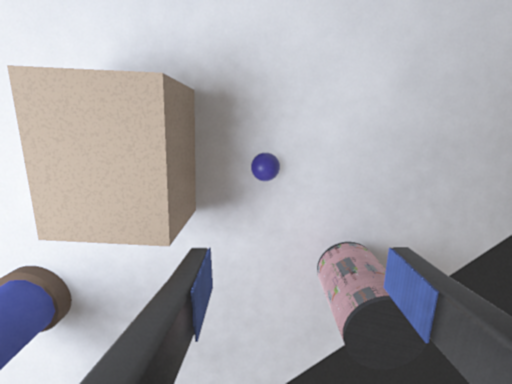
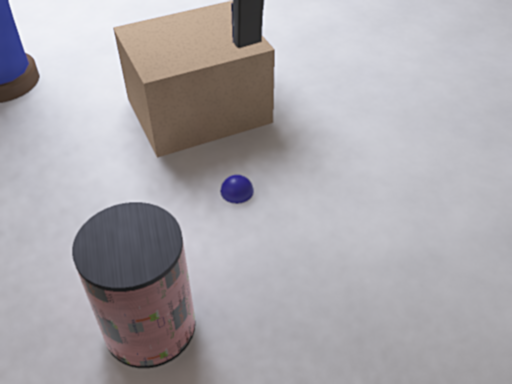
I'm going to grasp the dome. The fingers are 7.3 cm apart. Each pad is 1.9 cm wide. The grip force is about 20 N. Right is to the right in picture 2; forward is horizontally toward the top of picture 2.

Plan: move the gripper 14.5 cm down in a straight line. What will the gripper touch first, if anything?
Nothing
